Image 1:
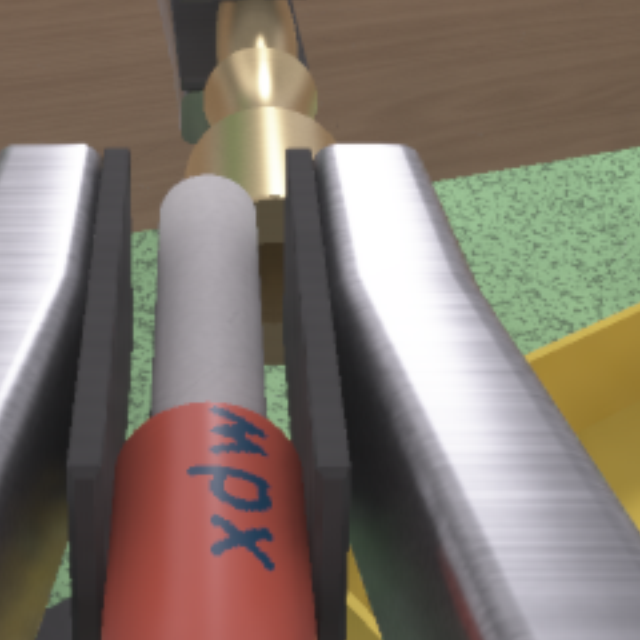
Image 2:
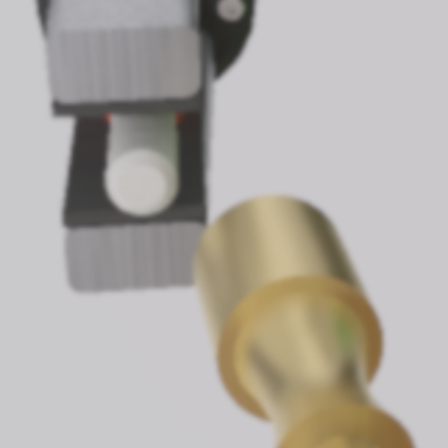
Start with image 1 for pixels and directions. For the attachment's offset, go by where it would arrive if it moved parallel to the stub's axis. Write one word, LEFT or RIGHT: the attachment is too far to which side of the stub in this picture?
RIGHT
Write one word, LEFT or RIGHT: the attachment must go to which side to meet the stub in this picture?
LEFT
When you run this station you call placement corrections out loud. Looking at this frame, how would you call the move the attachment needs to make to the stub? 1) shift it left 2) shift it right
1
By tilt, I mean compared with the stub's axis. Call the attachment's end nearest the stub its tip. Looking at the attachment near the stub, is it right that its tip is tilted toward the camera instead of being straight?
Yes
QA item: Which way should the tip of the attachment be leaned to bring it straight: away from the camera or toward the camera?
The tip should be leaned 5° away from the camera.
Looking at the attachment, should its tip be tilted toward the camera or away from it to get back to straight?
away
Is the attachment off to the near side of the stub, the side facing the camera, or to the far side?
far
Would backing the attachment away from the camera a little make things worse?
Yes
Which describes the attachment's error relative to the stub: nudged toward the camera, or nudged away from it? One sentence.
It's nudged away from the camera.
